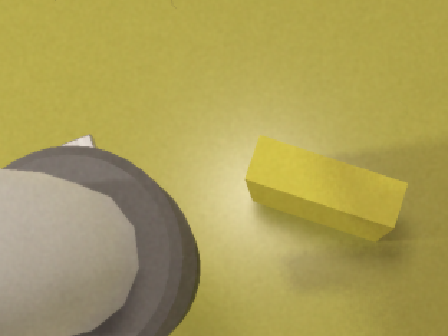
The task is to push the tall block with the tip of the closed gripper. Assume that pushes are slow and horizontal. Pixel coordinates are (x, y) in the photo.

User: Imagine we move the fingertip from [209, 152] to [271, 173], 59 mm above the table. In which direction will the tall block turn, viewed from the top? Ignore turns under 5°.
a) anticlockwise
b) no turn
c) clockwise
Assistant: b
